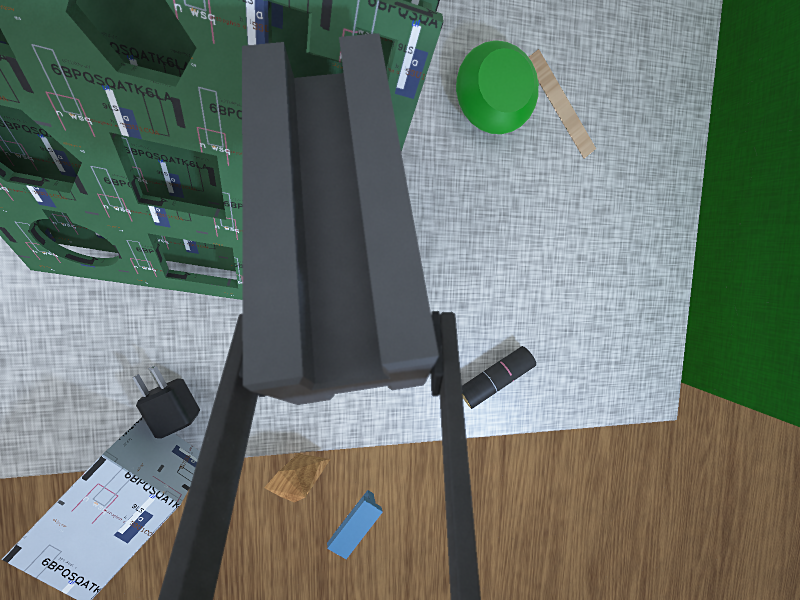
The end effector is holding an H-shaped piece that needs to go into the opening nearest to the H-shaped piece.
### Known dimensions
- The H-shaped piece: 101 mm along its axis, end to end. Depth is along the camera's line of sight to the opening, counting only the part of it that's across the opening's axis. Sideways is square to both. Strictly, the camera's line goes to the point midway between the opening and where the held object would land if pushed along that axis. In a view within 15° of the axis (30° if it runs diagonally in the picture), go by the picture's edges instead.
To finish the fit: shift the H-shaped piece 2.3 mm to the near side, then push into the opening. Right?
Not yet. That move goes the wrong way. Swing the H-shaped piece's rear end 13° left and 9° to the near side, pivoting on its tip. Turn it 16° clockwise, as seen from its rear end. Shift the H-shaped piece 2.3 mm to the far side. Then slide it straight in.
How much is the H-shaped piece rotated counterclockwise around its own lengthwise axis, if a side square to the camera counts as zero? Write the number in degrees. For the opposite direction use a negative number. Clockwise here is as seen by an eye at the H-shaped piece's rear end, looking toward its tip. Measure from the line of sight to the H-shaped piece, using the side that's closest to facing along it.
6
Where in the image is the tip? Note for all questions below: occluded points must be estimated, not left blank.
[323, 93]
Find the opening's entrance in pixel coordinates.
[326, 84]
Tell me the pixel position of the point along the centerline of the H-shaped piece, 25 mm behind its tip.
[329, 150]
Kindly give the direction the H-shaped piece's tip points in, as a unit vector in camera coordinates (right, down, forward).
[-0.15, -0.92, 0.35]
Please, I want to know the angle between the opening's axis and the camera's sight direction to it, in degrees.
30
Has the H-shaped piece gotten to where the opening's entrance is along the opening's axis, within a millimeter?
No
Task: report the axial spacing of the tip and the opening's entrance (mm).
10.4
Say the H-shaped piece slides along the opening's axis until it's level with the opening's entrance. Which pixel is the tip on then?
[327, 78]
